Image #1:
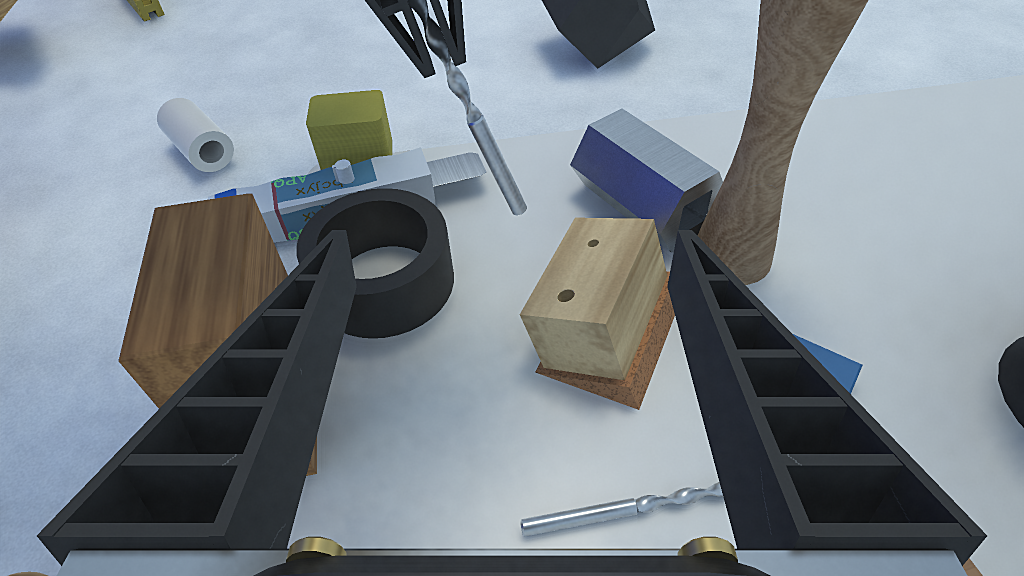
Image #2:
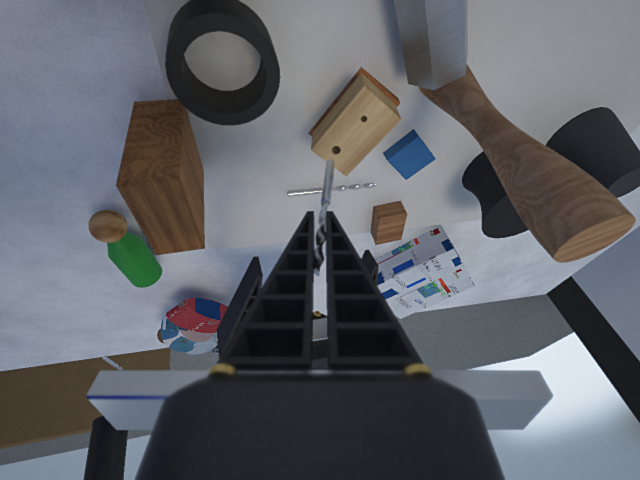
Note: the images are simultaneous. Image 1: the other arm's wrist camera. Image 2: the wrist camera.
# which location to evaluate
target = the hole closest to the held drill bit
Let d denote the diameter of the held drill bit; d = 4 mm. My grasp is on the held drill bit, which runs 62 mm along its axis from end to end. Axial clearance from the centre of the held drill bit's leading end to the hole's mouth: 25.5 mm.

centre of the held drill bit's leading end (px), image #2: [330, 162]

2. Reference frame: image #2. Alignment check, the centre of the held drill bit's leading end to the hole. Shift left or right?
right
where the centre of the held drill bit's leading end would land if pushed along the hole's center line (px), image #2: [330, 138]
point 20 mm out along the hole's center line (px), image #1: [543, 237]
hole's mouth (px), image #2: [336, 150]
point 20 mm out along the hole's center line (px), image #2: [336, 169]

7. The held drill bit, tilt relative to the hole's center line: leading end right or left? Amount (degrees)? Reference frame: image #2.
right, 4°

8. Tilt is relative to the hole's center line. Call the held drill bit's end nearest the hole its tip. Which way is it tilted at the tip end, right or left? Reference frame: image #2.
right

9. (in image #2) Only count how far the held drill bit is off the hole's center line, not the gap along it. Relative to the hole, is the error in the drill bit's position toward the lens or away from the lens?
Toward the lens

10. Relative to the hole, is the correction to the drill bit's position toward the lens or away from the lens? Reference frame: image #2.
Away from the lens
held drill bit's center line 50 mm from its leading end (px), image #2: [320, 244]
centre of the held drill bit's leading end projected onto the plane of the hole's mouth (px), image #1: [549, 285]

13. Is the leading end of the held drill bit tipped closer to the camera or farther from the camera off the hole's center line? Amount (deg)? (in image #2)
closer, 5°

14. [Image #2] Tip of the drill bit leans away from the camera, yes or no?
No
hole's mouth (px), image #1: [565, 295]
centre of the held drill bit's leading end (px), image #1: [520, 210]
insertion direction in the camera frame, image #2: [0.03, -0.66, 0.75]
